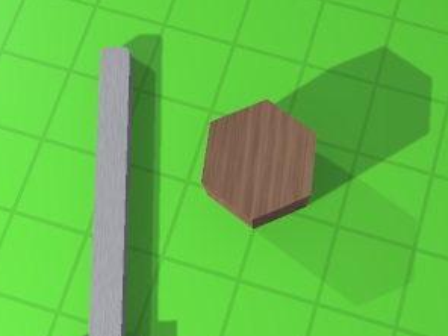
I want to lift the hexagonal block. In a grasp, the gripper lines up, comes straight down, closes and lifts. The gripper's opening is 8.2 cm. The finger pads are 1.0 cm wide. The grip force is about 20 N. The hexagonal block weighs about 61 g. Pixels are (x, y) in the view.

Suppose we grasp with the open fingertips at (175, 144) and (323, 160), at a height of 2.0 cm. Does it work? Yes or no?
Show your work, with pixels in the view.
Way in: clear.
The fingers overlap it by 1.7 cm from their tips.
Width at the pads: 5.6 cm
Once gripped, the pads press on it head-on.
Weight: about 61 g
Center of mass: (260, 166), 0.6 cm horizontally from the middle of where it's gripped
The pads can hold that.
Answer: Yes
